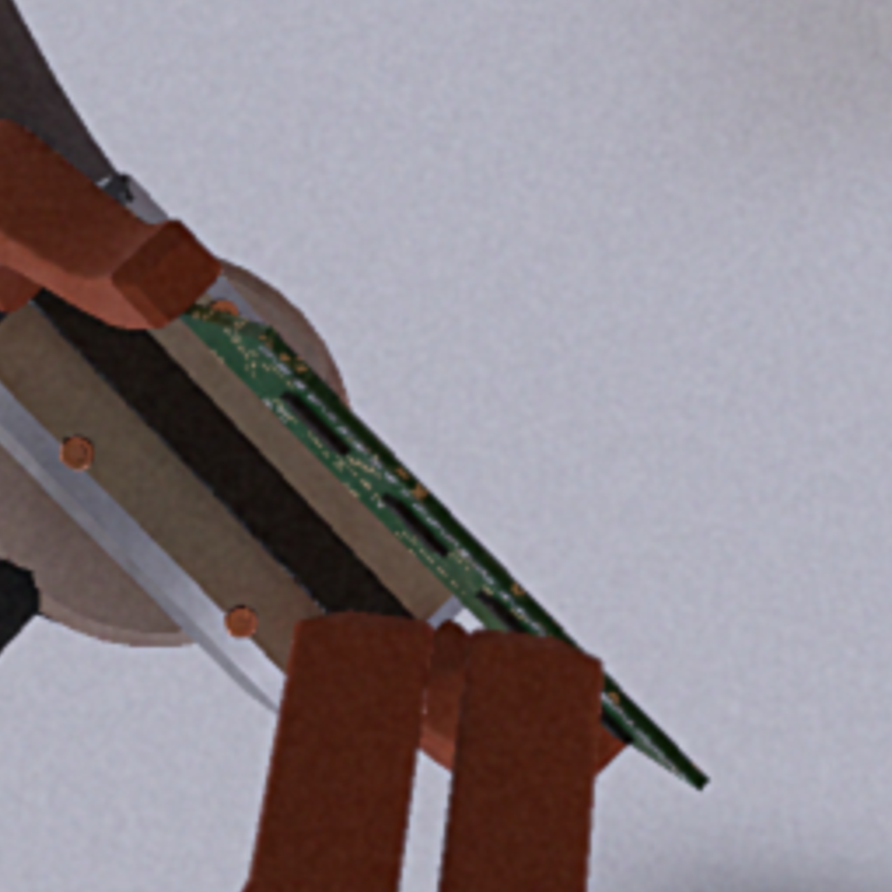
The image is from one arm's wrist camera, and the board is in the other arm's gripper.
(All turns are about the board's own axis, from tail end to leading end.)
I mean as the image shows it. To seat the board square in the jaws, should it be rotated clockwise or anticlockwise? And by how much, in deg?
Clockwise, 2.3°

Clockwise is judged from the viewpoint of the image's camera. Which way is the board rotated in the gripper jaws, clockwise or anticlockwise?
Anticlockwise

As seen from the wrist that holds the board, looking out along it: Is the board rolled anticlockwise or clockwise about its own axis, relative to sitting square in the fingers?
Clockwise

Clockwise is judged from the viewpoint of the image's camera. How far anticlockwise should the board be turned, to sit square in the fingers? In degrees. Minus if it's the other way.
-2.3
